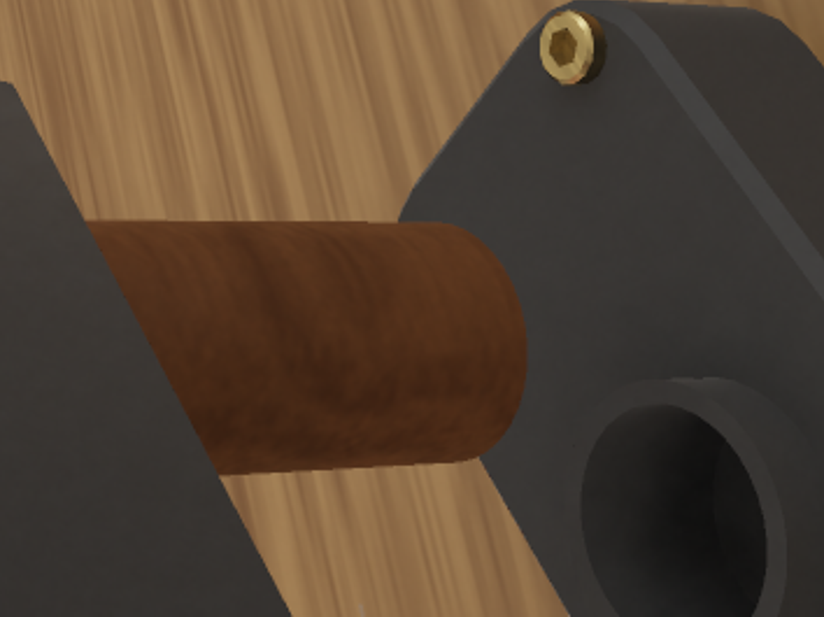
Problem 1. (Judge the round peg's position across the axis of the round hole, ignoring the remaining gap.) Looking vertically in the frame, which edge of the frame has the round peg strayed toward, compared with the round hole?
The top edge
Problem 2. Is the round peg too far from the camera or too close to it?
Too far from the camera, by 4.9 mm.
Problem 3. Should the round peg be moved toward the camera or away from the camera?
toward the camera
